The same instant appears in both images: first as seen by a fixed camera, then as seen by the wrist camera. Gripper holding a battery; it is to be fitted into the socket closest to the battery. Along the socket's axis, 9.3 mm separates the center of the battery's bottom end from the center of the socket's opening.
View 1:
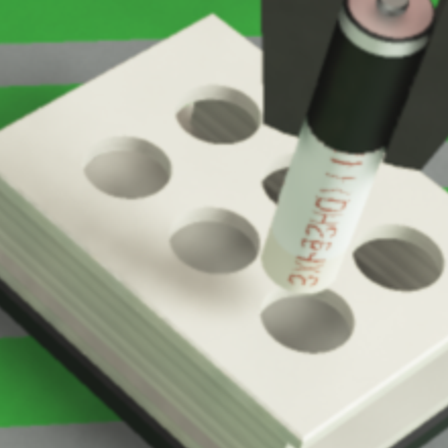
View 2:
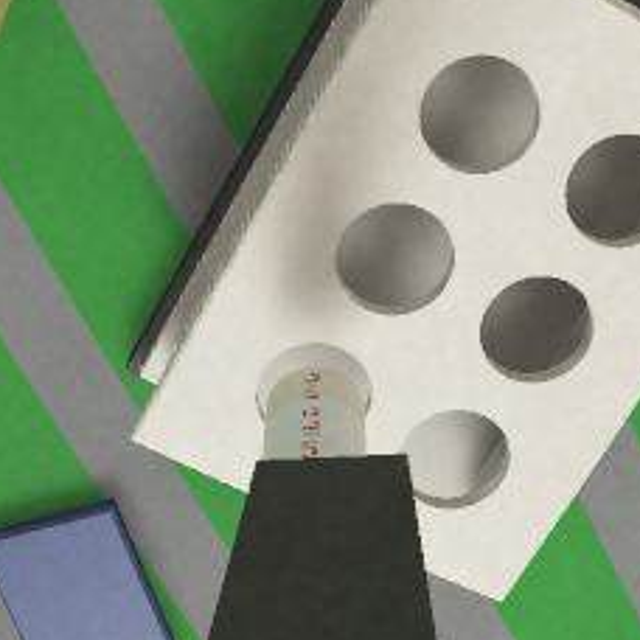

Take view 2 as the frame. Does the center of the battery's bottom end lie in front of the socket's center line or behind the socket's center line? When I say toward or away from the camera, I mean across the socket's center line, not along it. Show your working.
View 2: tip at [315, 407], socket at [314, 395]
View 1: tip at [298, 264], socket at [307, 317]
Let g be the gap along the axis, d the offset away from view 2's camera, and s the offset to the right in view 2
s ≈ 0.0 mm
In view 2 it looks 1.3 mm out along the axis: 0.44 g + 0.9 d = 1.3
In view 1 it looks 6.5 mm out along the axis: 0.7 g + 0.02 d + 0.72 s = 6.5
Solving: g = 9.4 mm, d = -3.1 mm
Answer: In front
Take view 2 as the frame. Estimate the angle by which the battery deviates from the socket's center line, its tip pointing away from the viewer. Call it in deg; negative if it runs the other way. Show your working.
Tip at [315, 407]
10 mm back along its center line: [314, 456]
If it were straight, that would be at [320, 451]
The difference has a component of 4.6 px away from the viewer
At about 8.67 px/mm, that's 4.6 / 8.67 = 0.5 mm
Its rear end leans asin(0.5 / 10) = 3° that way, so its tip points toward the viewer
Answer: -3
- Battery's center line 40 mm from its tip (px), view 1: [380, 34]
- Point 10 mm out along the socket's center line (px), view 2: [318, 436]
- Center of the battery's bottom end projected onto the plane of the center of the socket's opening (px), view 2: [311, 371]
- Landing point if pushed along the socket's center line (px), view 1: [285, 312]
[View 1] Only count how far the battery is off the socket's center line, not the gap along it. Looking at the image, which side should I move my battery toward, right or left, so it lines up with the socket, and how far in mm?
Right, 3.1 mm
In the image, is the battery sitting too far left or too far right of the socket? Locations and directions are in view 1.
Left
